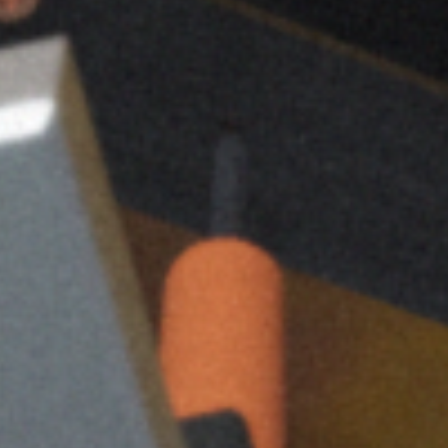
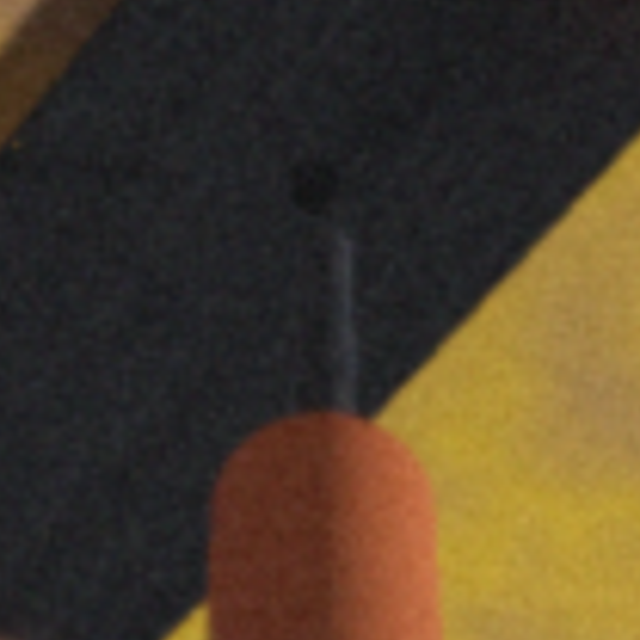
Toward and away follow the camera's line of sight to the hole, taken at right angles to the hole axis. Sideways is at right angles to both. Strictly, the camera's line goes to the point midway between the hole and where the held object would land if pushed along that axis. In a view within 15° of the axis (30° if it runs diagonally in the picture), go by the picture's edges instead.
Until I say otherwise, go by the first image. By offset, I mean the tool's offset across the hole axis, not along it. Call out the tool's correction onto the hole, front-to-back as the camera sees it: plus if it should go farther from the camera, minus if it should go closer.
+1.2 mm

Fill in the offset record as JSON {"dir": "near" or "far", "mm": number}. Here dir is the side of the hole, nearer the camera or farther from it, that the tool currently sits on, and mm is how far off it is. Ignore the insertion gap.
{"dir": "near", "mm": 1.2}

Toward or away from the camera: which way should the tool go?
Away from the camera

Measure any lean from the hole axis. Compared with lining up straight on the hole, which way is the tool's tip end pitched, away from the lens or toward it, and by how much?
Away from the lens, 10°
